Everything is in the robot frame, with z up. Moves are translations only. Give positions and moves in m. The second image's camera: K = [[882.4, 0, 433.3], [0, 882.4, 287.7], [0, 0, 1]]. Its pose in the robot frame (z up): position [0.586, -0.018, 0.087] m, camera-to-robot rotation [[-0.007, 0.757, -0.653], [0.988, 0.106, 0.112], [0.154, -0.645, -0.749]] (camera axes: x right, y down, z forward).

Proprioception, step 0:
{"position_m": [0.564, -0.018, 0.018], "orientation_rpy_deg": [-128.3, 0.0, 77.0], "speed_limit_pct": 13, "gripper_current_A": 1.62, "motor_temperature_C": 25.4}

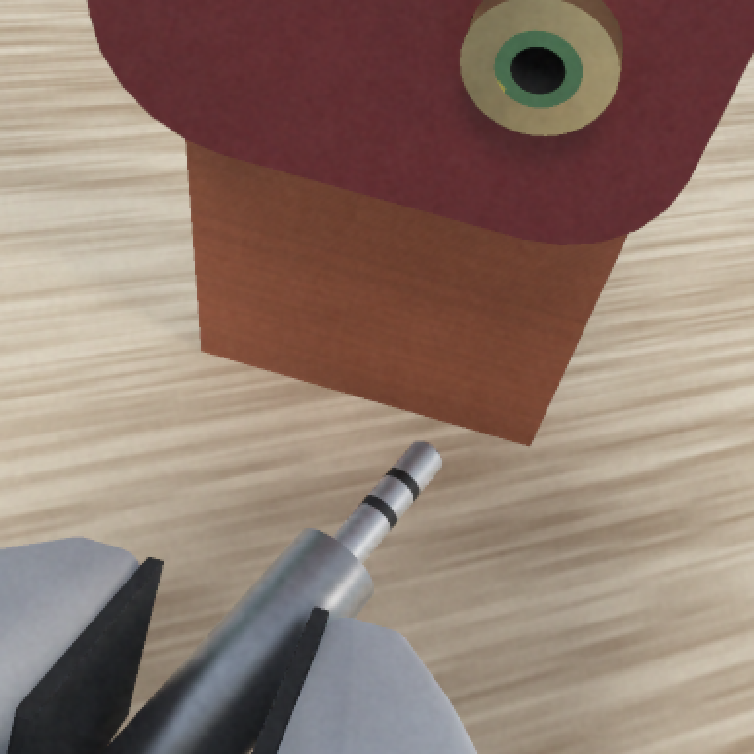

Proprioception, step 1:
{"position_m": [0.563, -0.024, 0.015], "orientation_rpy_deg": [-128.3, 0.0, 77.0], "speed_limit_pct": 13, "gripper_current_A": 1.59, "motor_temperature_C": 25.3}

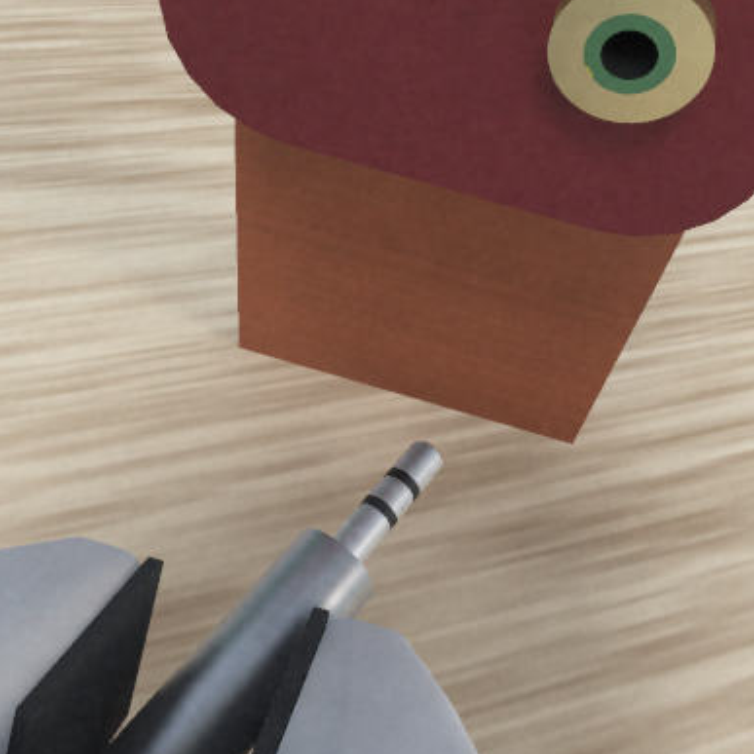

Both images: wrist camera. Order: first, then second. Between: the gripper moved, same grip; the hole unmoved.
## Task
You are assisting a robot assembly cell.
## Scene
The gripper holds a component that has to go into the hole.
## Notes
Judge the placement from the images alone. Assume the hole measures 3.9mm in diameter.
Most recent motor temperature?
25.3 C
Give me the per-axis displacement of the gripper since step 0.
[-0.001, -0.006, -0.003]
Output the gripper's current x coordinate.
0.563
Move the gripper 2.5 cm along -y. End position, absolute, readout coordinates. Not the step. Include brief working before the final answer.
Now at [0.563, -0.024, 0.015]
Move by [0.000, -0.025, 0.000]
x: 0.563 + 0.000 = 0.563
y: -0.024 - 0.025 = -0.049
z: 0.015 + 0.000 = 0.015
Answer: [0.563, -0.049, 0.015]
